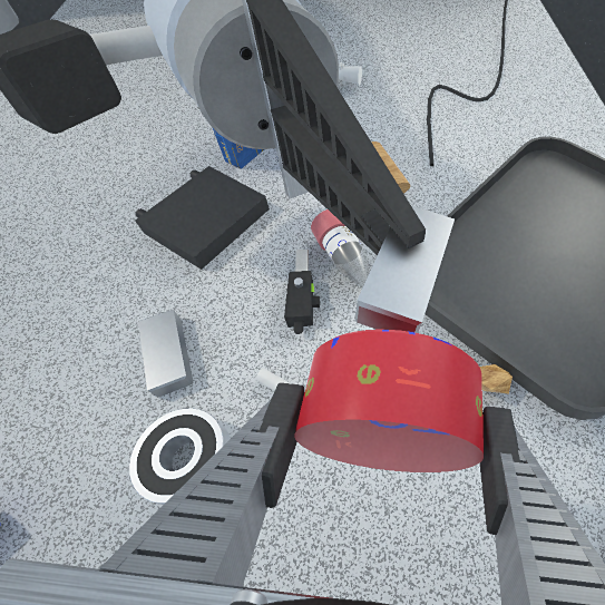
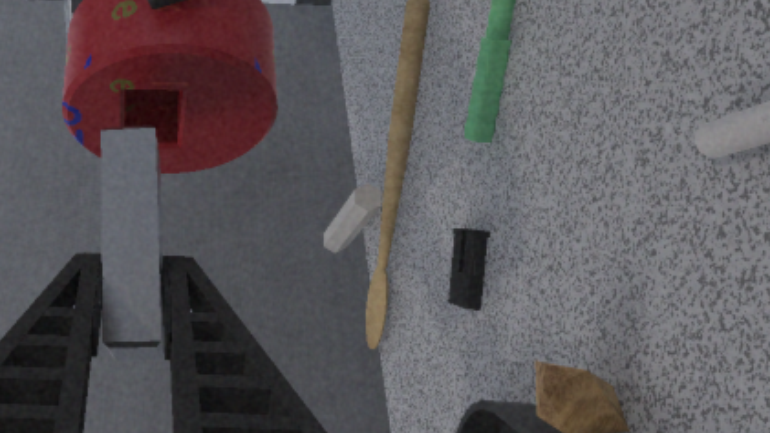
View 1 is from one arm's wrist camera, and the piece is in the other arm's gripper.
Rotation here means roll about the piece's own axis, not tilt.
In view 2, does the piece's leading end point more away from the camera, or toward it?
Away

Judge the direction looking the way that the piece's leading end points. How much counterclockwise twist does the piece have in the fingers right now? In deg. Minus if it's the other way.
+5
